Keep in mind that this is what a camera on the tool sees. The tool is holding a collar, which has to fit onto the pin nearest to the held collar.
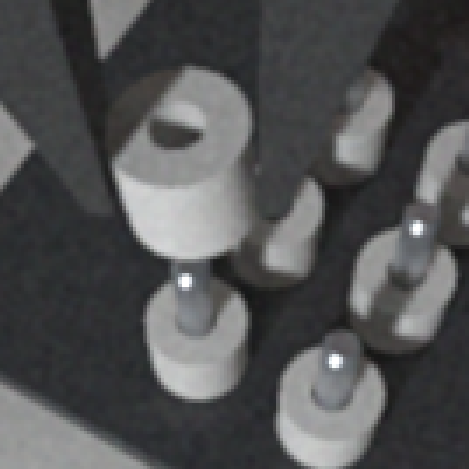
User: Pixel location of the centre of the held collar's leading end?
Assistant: [195, 203]

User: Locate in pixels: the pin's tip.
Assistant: [190, 265]

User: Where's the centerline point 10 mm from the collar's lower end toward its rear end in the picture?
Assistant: [183, 153]

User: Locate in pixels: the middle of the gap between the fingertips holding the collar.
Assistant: [187, 195]

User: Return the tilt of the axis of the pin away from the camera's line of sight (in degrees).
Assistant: 33°

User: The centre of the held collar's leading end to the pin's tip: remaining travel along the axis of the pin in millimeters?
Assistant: 22.1 mm

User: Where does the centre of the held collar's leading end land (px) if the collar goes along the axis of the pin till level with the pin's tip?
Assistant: [202, 288]

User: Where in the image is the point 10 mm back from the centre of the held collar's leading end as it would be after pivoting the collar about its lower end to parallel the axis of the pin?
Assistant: [190, 155]

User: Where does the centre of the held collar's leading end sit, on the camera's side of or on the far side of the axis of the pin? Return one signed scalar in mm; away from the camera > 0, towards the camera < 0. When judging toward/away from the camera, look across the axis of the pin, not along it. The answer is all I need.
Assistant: -4.4

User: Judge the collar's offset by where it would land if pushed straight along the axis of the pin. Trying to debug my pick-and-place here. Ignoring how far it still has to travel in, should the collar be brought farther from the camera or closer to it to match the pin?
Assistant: Farther
